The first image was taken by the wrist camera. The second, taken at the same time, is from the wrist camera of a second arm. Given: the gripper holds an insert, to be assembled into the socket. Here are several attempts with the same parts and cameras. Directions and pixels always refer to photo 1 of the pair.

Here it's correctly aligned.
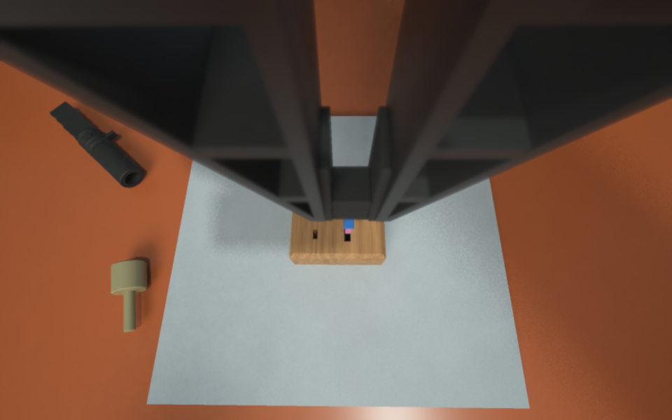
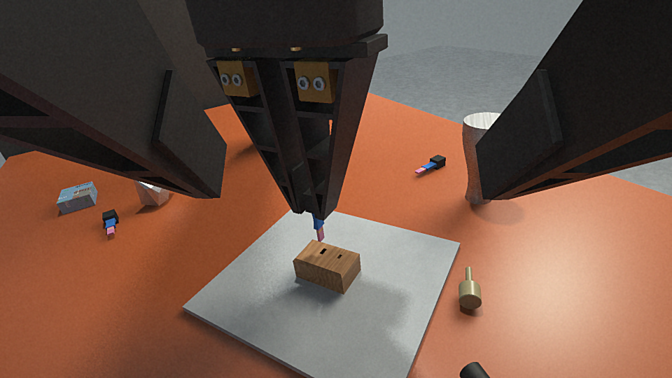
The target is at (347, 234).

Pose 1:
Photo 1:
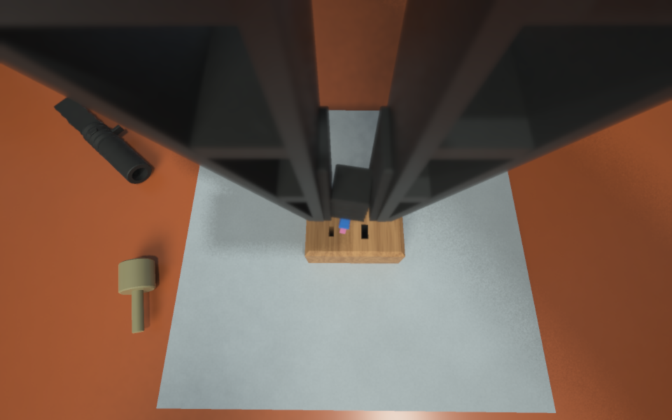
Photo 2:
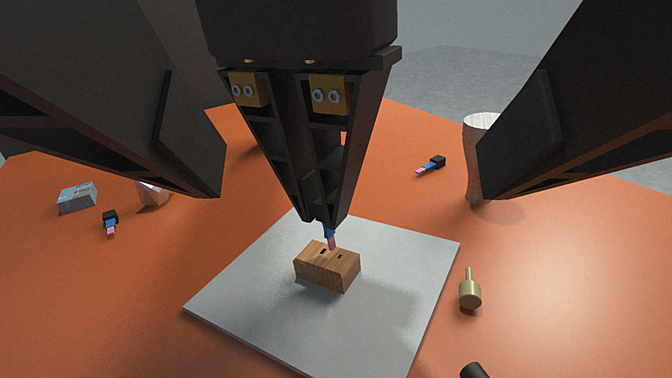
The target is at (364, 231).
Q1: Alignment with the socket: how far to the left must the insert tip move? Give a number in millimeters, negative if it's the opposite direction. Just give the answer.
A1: -8.2

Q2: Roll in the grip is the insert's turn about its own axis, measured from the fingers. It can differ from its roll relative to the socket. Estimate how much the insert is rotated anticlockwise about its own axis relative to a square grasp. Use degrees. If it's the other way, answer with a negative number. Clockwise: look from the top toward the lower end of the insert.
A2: -8

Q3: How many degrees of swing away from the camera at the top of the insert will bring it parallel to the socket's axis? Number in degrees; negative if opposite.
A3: -1

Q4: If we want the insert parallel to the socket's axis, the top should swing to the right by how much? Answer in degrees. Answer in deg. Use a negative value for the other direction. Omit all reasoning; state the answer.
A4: -3

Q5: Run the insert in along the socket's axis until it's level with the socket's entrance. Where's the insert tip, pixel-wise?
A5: (343, 231)

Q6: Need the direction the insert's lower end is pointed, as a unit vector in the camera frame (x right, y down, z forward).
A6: [-0.05, 0.34, 0.94]

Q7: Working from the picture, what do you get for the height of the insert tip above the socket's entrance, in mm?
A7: 5.3 mm

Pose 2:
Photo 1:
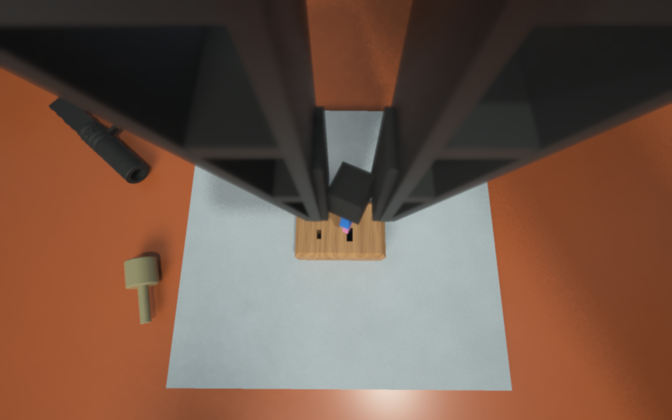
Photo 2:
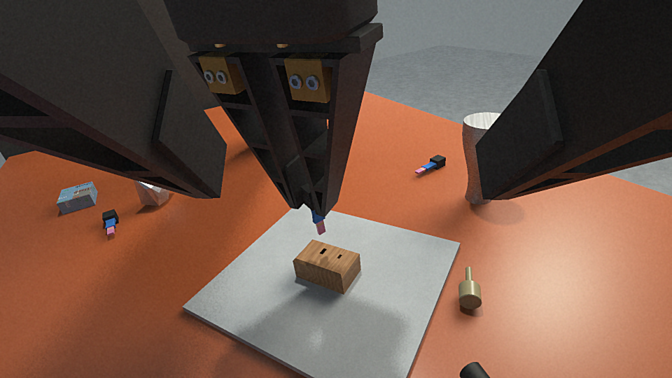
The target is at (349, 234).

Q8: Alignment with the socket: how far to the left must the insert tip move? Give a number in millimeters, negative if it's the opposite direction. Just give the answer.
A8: -1.3

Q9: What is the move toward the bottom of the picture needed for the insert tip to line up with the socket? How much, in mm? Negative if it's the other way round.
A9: 0.0

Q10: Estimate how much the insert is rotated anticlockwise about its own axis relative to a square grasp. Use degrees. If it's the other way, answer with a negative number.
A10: -25

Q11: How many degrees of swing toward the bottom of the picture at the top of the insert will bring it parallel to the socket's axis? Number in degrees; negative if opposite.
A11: 5

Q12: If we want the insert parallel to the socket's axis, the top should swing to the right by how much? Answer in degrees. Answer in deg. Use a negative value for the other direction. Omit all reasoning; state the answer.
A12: 1

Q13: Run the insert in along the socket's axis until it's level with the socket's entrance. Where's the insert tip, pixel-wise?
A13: (346, 234)

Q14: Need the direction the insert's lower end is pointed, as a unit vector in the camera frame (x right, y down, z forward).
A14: [0.01, 0.34, 0.94]

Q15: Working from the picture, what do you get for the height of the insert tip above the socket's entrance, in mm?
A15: 16.2 mm

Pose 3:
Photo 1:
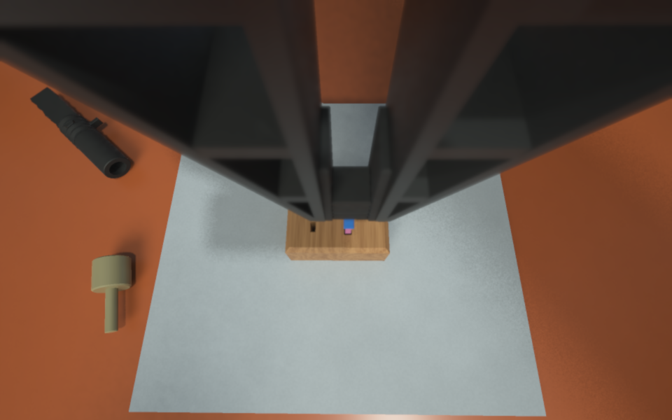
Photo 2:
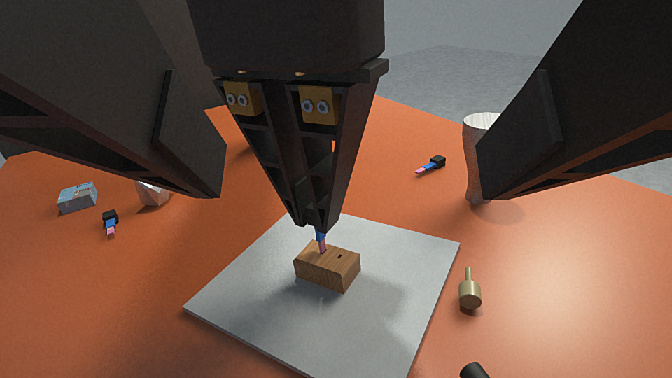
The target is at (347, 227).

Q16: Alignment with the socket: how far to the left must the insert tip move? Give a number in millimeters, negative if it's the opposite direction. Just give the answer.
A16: 0.0

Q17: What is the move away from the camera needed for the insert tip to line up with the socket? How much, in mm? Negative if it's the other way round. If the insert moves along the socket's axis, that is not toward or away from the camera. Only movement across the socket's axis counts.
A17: 0.0

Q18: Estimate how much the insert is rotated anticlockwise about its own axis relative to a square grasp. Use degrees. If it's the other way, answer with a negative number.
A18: 0

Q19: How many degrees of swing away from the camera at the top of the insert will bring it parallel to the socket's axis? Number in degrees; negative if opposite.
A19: 0

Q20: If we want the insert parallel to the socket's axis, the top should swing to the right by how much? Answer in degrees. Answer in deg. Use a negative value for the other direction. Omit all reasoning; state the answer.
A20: 0

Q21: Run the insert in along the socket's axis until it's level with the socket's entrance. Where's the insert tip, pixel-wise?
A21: (347, 227)

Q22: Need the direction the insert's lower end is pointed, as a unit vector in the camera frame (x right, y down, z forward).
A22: [0.01, 0.34, 0.94]

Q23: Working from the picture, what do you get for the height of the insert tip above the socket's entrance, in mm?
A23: 0.2 mm
